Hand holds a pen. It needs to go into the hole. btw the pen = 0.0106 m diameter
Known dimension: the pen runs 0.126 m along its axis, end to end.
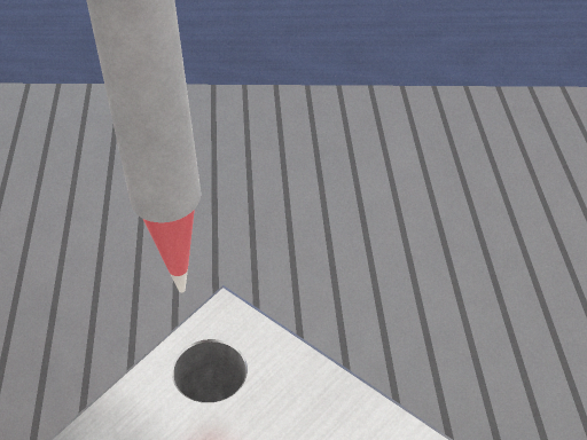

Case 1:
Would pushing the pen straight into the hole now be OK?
No. Move the pen 2 mm to the right and 3 mm toward the viewer. Then slide it straight in.
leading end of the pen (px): (182, 290)
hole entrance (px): (209, 370)
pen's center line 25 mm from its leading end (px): (163, 183)
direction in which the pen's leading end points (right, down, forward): [0.14, 0.65, 0.75]
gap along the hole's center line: 20 mm
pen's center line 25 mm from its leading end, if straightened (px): (163, 183)
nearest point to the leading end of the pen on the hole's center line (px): (198, 300)
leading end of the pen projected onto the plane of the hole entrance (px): (194, 360)
